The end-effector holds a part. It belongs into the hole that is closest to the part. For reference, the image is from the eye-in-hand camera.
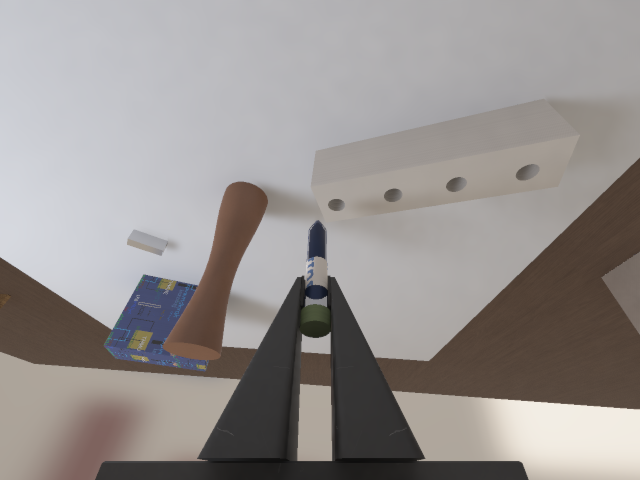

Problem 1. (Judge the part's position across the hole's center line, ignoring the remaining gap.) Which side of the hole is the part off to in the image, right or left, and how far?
Left, 10.8 mm
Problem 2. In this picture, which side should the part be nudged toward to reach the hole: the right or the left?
It should be nudged toward the right.
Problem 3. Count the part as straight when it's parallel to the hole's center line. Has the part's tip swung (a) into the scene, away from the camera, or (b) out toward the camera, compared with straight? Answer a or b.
a
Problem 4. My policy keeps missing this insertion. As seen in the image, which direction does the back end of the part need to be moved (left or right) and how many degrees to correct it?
Left, 3 degrees
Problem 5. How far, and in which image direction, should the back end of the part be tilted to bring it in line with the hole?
3° to the left
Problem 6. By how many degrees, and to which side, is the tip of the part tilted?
3° to the left
